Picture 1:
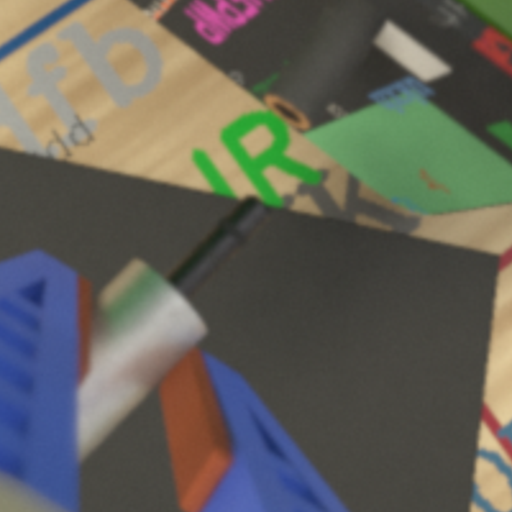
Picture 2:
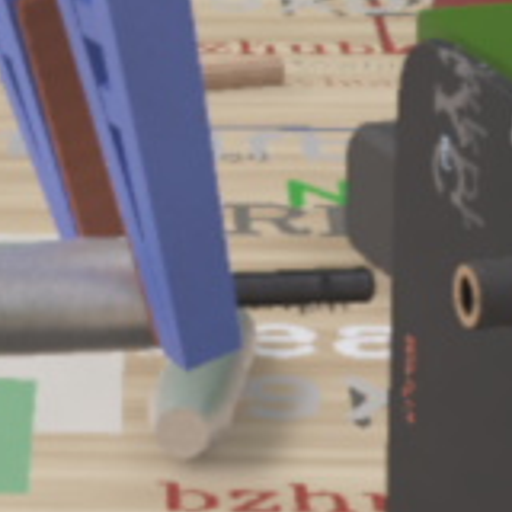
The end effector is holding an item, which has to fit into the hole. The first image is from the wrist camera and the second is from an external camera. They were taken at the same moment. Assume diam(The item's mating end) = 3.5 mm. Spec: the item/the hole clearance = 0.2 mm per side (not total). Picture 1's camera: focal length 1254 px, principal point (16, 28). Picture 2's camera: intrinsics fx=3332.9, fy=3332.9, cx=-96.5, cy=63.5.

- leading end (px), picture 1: (261, 202)
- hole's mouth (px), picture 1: (287, 112)
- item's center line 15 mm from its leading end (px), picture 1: (163, 302)
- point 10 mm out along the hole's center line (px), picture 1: (235, 183)
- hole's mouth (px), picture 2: (466, 296)
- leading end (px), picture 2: (372, 284)
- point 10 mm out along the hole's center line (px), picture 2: (366, 305)
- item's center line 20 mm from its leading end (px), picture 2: (157, 293)
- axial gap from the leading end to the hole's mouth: 10.6 mm
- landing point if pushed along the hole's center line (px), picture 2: (480, 275)
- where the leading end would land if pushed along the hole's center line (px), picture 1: (317, 125)

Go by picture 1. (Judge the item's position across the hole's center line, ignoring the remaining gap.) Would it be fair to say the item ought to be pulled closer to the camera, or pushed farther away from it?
pushed

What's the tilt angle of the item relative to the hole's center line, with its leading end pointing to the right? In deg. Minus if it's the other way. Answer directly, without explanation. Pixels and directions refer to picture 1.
8

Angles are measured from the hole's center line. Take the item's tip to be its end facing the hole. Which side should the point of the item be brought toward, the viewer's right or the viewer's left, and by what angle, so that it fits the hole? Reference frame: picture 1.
The viewer's left, 8°
